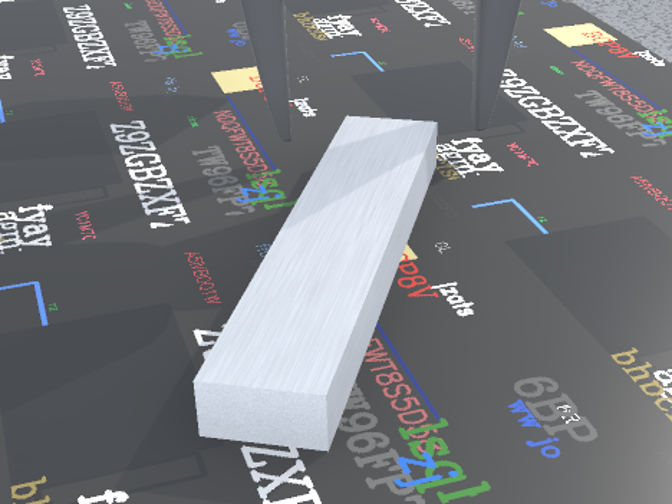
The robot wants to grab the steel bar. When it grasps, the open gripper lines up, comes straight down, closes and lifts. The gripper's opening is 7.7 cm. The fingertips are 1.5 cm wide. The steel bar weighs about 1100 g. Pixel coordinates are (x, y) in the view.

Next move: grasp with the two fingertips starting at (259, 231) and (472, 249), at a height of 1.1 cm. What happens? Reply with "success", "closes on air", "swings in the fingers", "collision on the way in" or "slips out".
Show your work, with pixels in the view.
Way in: clear.
The fingers overlap it by 0.8 cm from their tips.
Width at the pads: 3.7 cm
Once gripped, the pads press on it head-on.
Weight: about 1100 g
Center of mass: (339, 251), 0.8 cm horizontally from the middle of where it's gripped
The pads can hold that.
Answer: success
